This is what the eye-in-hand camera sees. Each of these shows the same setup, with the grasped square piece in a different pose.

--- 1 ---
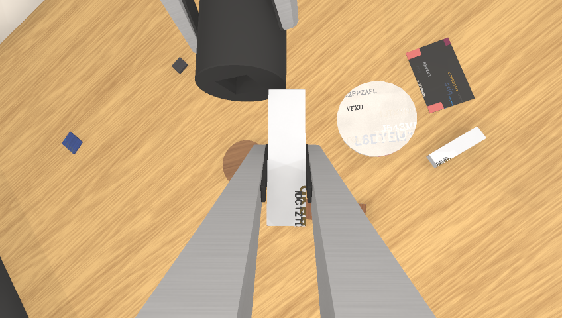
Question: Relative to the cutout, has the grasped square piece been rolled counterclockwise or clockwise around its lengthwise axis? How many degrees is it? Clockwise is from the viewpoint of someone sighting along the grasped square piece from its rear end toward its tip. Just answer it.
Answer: clockwise, 25°

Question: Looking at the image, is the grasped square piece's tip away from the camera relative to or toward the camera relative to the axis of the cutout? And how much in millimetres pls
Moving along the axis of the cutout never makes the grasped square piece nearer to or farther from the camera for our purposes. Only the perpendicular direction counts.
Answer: toward, 1.8 mm

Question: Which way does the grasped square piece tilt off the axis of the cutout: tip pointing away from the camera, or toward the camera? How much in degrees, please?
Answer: 0°

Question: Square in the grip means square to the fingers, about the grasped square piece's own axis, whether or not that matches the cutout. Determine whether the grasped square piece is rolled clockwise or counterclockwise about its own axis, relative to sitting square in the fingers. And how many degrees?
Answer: 0°

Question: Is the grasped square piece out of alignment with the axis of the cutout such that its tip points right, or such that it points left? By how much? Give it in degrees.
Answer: 0°

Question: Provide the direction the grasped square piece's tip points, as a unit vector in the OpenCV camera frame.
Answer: [0.01, -0.98, 0.18]

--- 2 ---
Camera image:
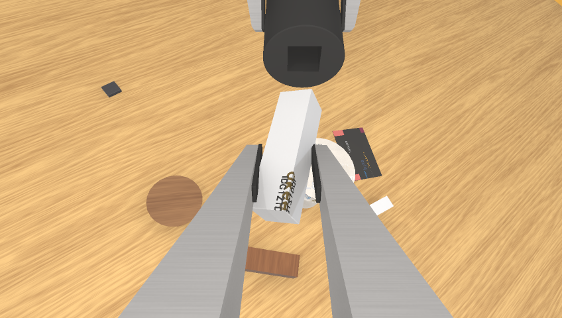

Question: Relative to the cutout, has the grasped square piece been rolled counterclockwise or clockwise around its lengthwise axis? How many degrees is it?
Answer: counterclockwise, 22°

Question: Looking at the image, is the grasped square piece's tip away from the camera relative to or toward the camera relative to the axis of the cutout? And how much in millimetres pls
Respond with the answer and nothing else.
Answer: away, 2.9 mm

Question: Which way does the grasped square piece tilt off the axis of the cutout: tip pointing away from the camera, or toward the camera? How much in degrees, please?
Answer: toward, 2°

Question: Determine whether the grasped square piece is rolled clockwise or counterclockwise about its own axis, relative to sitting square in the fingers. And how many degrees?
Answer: counterclockwise, 23°

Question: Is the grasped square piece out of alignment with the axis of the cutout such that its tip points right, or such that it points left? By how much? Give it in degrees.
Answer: right, 12°

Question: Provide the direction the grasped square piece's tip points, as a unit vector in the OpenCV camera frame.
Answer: [0.21, -0.87, 0.44]

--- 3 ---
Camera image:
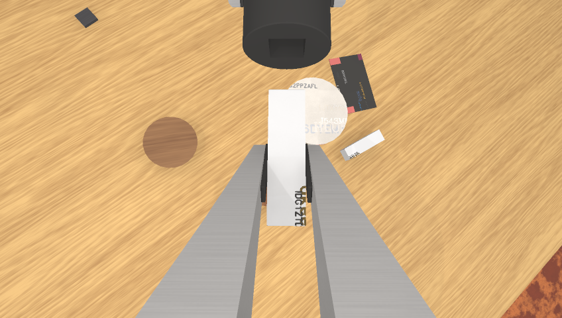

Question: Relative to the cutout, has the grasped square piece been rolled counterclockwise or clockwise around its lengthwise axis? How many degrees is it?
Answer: 0°

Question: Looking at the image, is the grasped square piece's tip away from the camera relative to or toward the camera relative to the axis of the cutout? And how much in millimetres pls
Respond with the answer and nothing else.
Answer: 0.0 mm

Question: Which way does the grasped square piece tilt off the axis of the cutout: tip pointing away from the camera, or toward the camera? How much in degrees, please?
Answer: 0°

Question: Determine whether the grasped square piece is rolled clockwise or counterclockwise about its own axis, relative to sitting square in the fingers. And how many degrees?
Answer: 0°

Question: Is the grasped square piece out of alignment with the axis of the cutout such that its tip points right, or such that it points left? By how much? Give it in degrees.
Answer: 0°

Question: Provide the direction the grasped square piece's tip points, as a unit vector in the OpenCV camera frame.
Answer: [0.01, -0.98, 0.18]

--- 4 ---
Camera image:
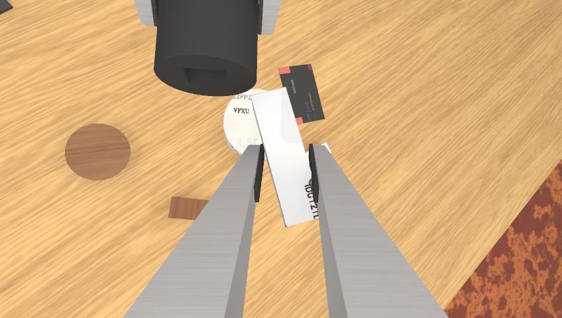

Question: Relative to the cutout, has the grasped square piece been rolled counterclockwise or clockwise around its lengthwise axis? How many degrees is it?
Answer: counterclockwise, 5°

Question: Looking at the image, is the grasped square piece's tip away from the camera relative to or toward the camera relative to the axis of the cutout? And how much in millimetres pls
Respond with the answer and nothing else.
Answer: away, 10.0 mm

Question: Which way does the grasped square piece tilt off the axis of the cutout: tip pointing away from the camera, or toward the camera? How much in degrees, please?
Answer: away, 5°

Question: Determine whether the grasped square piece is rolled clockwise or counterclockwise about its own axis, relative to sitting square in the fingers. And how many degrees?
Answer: clockwise, 3°

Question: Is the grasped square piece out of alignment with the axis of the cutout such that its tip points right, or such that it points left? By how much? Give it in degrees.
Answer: left, 15°

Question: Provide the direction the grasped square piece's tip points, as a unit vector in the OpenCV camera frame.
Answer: [-0.27, -0.94, 0.21]

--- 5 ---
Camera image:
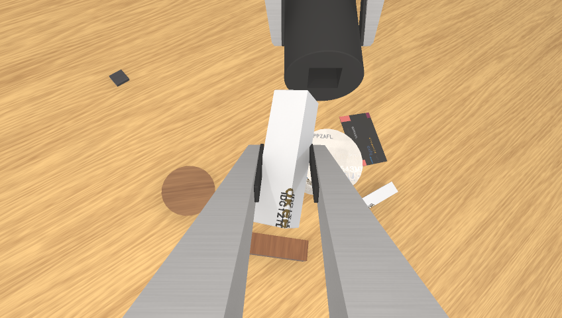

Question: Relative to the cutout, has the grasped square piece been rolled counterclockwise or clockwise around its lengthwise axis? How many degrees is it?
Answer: counterclockwise, 21°

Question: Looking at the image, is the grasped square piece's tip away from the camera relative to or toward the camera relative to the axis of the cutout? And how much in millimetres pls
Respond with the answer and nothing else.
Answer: toward, 17.6 mm

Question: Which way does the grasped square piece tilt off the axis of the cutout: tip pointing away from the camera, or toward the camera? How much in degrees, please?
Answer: toward, 15°

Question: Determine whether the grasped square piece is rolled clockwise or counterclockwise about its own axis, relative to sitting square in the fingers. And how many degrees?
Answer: counterclockwise, 22°

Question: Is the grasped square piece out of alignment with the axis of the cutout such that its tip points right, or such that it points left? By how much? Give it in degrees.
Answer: right, 11°

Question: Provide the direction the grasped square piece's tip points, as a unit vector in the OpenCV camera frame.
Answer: [0.17, -0.98, 0.13]

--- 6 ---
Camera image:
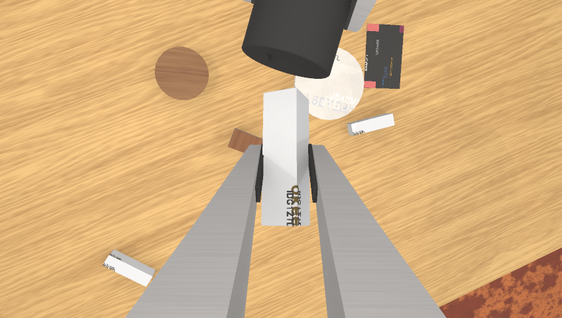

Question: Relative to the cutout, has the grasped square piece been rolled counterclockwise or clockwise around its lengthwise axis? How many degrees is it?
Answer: counterclockwise, 23°

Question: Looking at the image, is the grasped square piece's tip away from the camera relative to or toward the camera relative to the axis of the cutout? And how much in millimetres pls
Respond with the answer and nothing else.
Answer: toward, 0.4 mm

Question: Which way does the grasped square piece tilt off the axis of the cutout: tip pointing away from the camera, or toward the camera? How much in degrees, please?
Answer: away, 15°

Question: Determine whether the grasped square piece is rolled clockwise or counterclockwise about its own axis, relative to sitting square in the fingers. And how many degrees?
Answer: counterclockwise, 23°

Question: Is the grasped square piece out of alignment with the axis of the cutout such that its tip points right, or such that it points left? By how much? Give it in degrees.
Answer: left, 15°

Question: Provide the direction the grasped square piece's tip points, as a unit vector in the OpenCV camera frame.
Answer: [0.01, -0.98, 0.18]

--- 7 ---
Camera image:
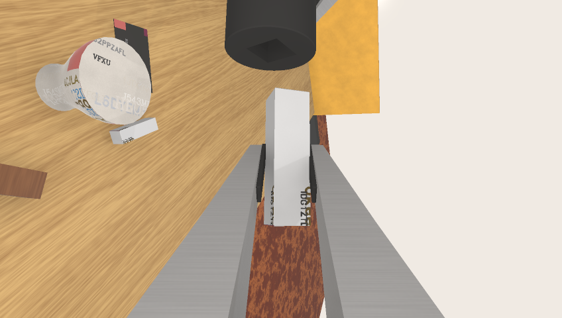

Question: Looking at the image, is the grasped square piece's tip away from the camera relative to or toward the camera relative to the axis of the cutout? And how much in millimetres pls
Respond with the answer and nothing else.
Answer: away, 2.4 mm

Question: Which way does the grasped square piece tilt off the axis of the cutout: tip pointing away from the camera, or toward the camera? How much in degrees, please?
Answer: away, 2°

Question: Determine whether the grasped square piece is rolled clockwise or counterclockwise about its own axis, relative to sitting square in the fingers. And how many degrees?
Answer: clockwise, 18°

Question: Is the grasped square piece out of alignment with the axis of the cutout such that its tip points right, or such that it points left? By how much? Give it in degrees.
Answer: left, 1°

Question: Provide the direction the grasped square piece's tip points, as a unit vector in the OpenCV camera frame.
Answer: [0.01, -0.98, 0.18]

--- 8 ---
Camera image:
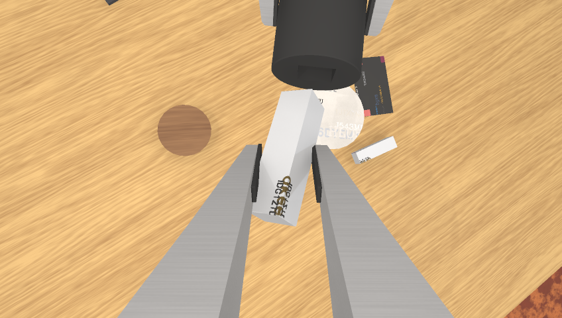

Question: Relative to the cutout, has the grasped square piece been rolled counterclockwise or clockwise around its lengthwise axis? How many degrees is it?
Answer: counterclockwise, 30°

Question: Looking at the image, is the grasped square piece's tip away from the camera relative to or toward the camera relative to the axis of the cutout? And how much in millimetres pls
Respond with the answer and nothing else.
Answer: away, 3.2 mm

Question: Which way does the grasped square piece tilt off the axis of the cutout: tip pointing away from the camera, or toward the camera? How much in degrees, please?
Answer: away, 15°

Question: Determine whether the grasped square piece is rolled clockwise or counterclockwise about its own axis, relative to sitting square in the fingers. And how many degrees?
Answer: counterclockwise, 27°

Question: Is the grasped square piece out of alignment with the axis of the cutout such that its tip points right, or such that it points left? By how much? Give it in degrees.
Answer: right, 8°

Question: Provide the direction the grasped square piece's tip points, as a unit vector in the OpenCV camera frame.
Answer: [0.25, -0.90, 0.36]
